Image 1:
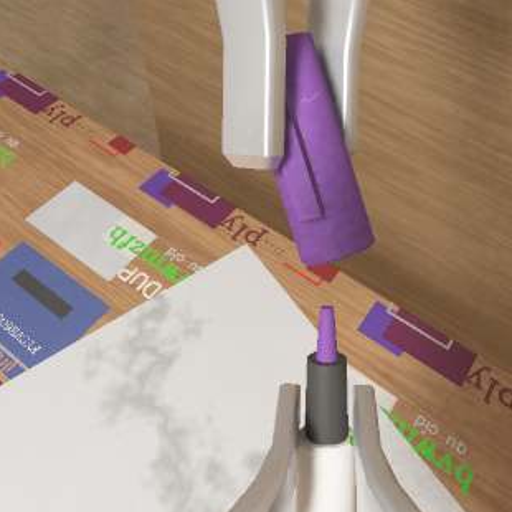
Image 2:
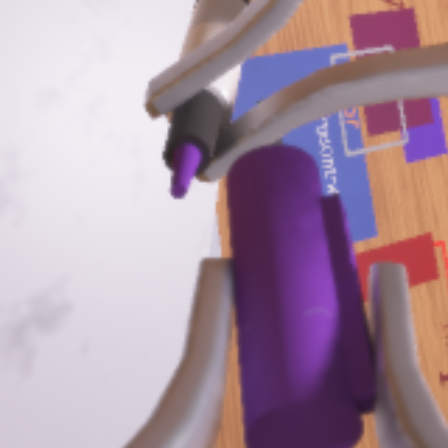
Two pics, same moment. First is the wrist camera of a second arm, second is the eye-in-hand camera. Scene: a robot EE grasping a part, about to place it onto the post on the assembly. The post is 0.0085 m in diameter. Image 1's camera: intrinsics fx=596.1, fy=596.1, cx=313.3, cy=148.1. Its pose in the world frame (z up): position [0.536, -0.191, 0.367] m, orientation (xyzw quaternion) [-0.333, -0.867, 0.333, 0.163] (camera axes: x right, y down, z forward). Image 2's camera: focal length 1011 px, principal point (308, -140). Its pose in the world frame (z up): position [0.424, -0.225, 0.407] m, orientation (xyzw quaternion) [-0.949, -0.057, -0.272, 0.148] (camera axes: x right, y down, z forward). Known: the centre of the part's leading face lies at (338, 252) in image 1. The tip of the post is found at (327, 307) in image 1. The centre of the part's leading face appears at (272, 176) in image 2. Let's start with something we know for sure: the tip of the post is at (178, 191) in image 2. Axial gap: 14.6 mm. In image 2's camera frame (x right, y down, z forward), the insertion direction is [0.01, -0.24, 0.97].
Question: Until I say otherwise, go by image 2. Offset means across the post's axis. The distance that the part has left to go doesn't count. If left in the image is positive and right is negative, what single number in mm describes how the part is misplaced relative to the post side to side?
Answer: -12.5 mm
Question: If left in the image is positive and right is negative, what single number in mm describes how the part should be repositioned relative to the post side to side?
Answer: +12.5 mm
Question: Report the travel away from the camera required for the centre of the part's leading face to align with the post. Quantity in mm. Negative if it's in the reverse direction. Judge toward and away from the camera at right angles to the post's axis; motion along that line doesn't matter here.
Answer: 13.8
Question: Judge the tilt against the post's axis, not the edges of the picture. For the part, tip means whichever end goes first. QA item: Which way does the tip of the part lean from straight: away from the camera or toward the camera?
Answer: The tip leans 14° toward the camera.
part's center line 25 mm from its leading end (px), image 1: (292, 101)
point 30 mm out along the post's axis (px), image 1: (328, 150)
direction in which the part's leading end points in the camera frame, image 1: [0.29, 0.96, 0.00]
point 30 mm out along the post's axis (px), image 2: (143, 333)
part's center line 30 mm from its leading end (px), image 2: (299, 394)
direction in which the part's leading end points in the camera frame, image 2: [-0.12, -0.49, 0.86]
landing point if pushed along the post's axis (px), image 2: (277, 121)
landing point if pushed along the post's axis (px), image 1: (338, 343)
